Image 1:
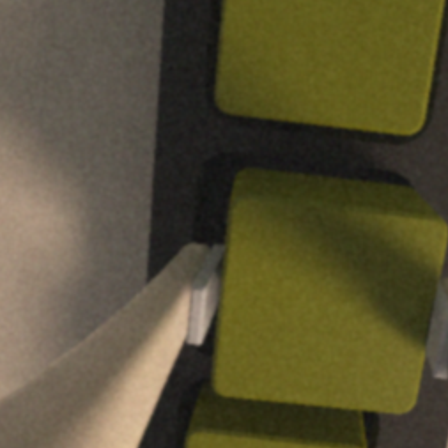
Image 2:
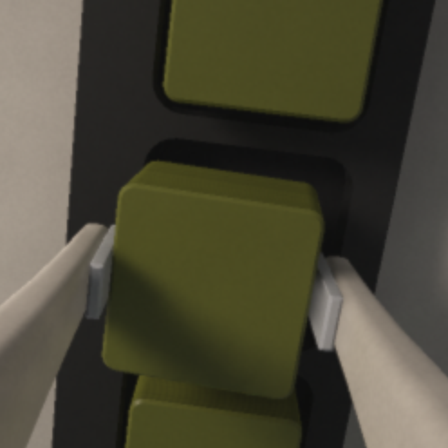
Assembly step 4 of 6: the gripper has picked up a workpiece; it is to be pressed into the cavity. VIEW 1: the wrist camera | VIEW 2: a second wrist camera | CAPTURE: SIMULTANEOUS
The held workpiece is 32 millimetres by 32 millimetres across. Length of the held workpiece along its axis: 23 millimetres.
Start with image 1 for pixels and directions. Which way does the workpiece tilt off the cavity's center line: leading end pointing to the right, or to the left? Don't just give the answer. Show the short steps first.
Leading end at [316, 265]
20 mm back along its center line: [325, 304]
If it were straight, that would be at [318, 303]
The difference has a component of 7.3 px to the right
At about 6.59 px/mm, that's 7.3 / 6.59 = 1.1 mm
Its tail end leans asin(1.1 / 20) = 3° that way, so its leading end points to the left
Final answer: left
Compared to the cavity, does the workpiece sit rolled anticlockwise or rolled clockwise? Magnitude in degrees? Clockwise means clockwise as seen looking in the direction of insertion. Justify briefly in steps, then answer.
Across its leading end, its midline runs from [230, 255] to [402, 274]
Matched to the cavity, that would run from [230, 256] to [402, 273]
So it's rolled about 1° clockwise
Final answer: clockwise, 1°
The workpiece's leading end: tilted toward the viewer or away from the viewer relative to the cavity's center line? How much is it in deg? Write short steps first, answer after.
Leading end at [316, 265]
20 mm back along its center line: [325, 304]
If it were straight, that would be at [318, 303]
The difference has a component of 1.0 px away from the viewer
At about 6.2 px/mm, that's 1.0 / 6.2 = 0.2 mm
Its tail end leans asin(0.2 / 20) = 1° that way, so its leading end points toward the viewer
Final answer: toward, 1°
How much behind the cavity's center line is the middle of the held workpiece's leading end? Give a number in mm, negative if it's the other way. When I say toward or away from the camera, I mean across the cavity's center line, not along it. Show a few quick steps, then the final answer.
Image 1: leading end at [316, 265], cavity at [297, 267]
Image 2: leading end at [219, 254], cavity at [237, 249]
Let g be the gap along the axis, d the offset away from image 1's camera, and s the offset to the right in image 1
s ≈ 3.4 mm
In image 1 it looks -0.6 mm out along the axis: 0.29 g + 0.96 d - 0.04 s = -0.6
In image 2 it looks 1.0 mm out along the axis: 0.29 g - 0.96 d - 0.02 s = 1.0
Solving: g = 1.0 mm, d = -0.8 mm
Final answer: -0.8
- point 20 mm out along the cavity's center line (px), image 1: [296, 305]
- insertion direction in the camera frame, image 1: [0.03, -0.29, 0.96]
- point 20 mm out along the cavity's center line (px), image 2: [237, 284]
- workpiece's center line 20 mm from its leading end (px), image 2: [209, 290]
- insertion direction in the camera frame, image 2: [0.08, -0.28, 0.96]
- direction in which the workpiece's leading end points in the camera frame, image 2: [0.13, -0.28, 0.95]
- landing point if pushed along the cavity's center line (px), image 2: [219, 253]
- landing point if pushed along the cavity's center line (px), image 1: [316, 263]
